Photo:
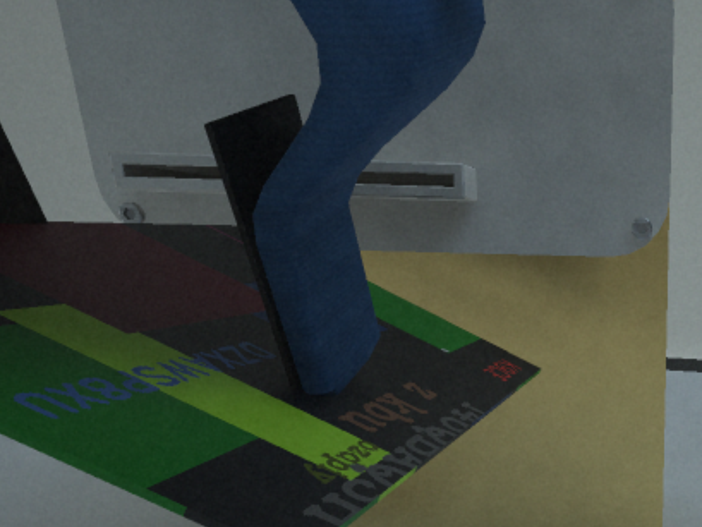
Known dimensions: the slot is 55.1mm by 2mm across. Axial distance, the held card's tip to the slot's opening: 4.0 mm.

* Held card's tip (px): (403, 301)
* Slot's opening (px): (290, 175)
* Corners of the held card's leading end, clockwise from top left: (268, 229), (534, 364), (532, 369), (266, 234)
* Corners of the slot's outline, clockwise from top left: (123, 163), (450, 174), (451, 186), (126, 176)
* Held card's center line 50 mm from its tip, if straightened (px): (288, 339)
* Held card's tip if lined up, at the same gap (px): (280, 173)
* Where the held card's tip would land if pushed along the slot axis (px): (409, 299)
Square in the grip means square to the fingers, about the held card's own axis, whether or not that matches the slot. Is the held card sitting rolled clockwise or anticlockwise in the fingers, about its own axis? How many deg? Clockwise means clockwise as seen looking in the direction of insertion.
Clockwise, 26 deg
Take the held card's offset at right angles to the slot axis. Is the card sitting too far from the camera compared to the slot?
No
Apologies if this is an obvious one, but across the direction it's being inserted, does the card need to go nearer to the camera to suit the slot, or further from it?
further
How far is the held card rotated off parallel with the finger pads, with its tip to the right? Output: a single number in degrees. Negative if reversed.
0
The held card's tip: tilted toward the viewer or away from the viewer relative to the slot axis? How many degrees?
Toward, 7 deg
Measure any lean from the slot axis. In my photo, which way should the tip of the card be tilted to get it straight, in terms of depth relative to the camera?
Away from the camera
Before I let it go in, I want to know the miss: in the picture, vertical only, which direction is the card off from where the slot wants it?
Down
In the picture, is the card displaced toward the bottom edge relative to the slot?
Yes
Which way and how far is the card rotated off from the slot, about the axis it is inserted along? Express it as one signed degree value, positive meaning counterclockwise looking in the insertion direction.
-26°
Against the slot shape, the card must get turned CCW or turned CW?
CCW
